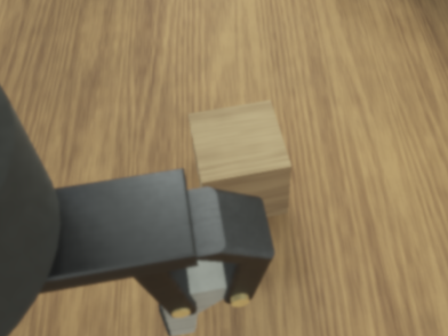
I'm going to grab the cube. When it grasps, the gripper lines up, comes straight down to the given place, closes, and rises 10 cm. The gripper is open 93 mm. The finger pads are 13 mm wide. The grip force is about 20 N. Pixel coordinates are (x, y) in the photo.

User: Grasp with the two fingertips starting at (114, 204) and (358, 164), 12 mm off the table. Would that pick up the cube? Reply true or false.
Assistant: true
